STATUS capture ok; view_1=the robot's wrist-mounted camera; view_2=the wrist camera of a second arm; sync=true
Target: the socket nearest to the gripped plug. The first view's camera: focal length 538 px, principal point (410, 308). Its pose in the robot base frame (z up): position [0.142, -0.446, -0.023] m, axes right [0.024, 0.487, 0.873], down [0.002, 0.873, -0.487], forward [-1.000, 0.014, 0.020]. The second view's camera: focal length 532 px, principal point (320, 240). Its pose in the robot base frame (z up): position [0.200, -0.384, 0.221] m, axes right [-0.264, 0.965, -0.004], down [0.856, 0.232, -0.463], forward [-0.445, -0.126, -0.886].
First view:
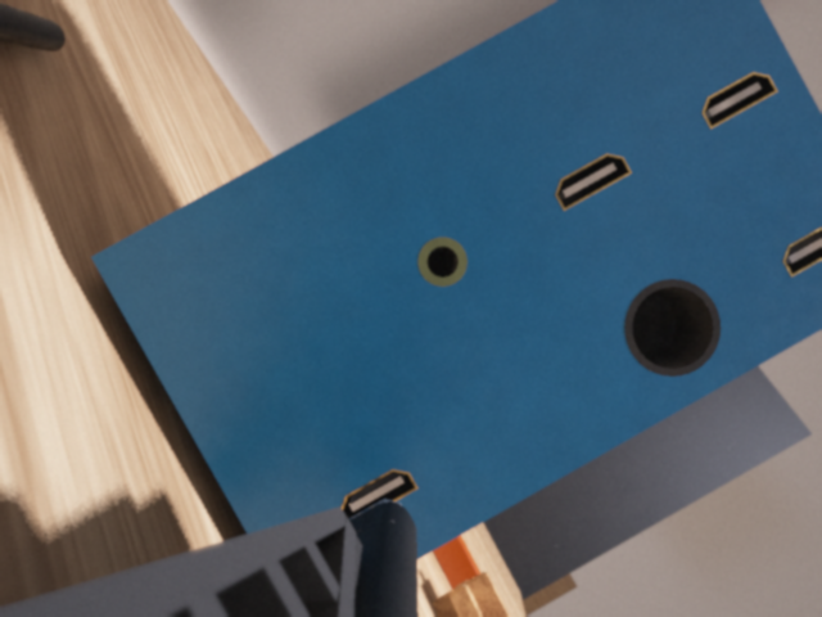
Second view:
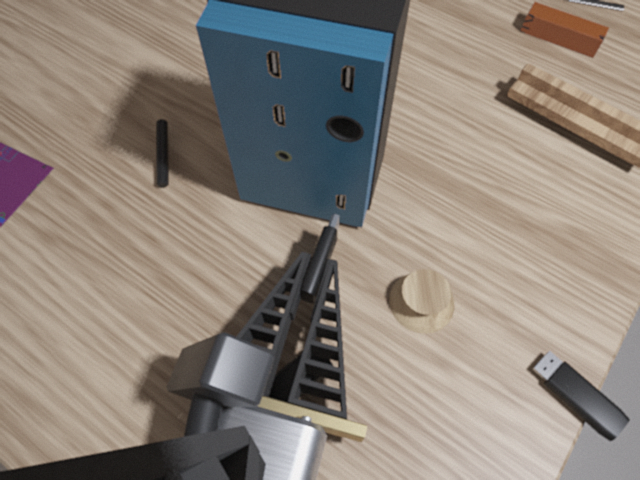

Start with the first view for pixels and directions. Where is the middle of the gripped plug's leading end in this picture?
(365, 524)
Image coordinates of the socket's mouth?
(376, 495)
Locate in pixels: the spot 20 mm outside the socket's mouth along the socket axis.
(371, 540)
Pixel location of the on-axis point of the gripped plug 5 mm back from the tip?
(362, 536)
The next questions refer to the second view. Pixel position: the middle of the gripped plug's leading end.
(335, 220)
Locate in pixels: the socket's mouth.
(340, 201)
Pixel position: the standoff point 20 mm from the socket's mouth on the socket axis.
(331, 230)
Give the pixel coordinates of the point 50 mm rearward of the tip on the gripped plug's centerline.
(307, 296)
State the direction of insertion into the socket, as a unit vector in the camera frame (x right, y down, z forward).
[0.26, -0.86, 0.45]
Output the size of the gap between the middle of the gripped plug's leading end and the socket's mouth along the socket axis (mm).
11.9 mm
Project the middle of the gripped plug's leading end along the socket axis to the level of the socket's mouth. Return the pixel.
(340, 203)
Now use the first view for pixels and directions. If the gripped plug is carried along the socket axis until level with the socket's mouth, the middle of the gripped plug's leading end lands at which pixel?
(369, 499)
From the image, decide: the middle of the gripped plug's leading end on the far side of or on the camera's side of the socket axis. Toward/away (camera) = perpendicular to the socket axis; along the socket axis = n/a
Far side
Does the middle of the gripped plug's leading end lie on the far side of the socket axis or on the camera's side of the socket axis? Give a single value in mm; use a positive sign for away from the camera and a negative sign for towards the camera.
+1.0
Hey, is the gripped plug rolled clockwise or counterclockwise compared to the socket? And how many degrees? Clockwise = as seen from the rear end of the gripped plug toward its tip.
0°
